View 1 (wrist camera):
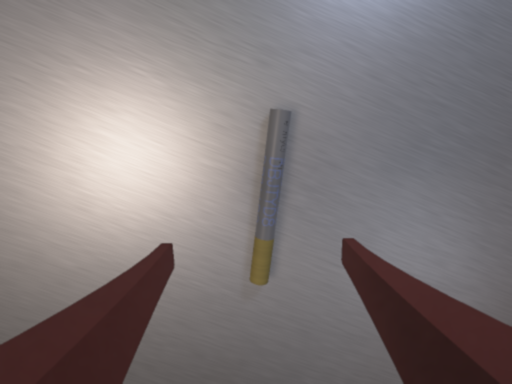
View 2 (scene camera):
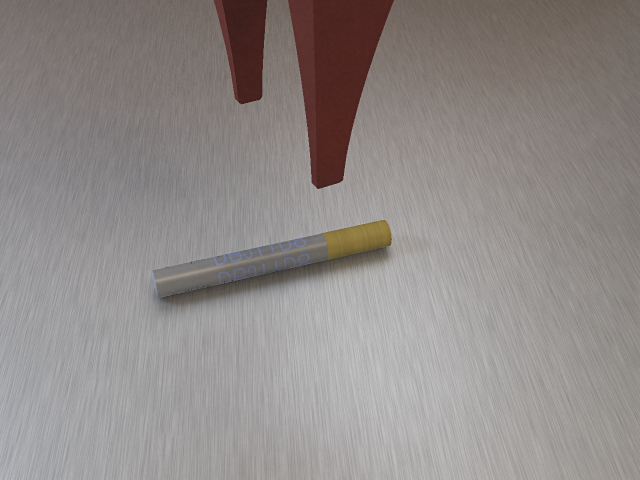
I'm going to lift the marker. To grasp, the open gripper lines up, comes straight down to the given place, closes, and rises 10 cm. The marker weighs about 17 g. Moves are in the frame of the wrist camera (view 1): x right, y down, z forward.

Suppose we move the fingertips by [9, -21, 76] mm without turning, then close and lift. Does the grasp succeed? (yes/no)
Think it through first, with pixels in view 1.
Open fingertips: [213, 206] and [324, 202]
Their height above the table: 14 mm
Way in: clear.
The fingers overlap it by 2 mm from their tips.
They meet a corner or a slope.
That's too steep for friction to hold.
Answer: no
